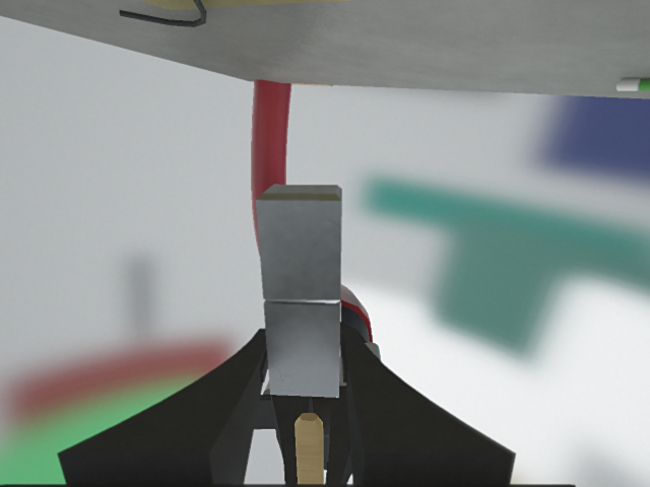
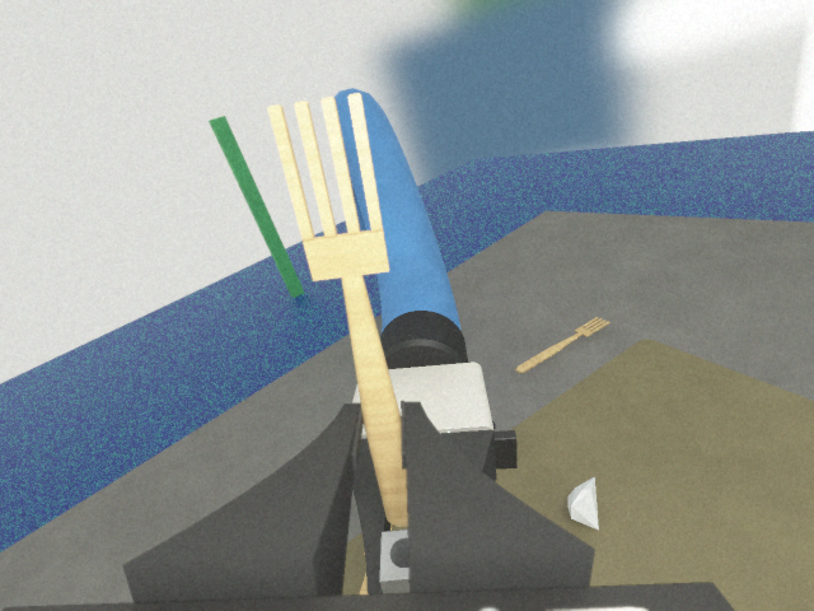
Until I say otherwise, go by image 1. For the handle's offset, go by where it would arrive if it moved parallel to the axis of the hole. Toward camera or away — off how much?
1.0 mm away from the camera.

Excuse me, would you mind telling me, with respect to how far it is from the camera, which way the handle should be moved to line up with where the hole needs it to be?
Nearer the camera

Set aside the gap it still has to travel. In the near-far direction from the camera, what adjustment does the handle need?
Move it nearer the camera.
